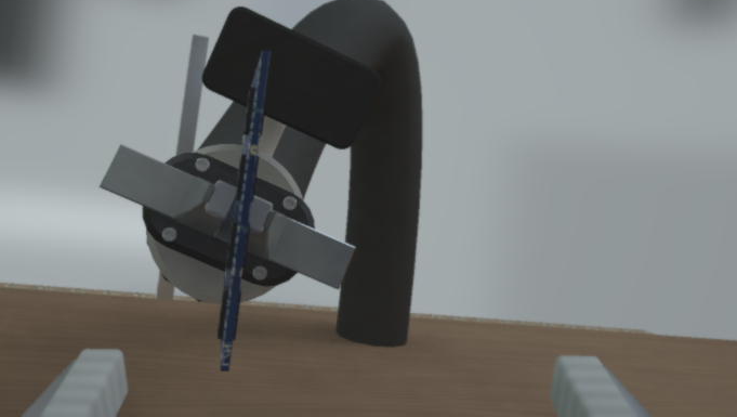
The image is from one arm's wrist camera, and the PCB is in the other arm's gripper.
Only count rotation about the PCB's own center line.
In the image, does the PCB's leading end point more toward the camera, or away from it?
toward

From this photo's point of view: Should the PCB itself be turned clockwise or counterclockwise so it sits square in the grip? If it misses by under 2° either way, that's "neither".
clockwise

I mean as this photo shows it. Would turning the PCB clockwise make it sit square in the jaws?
yes
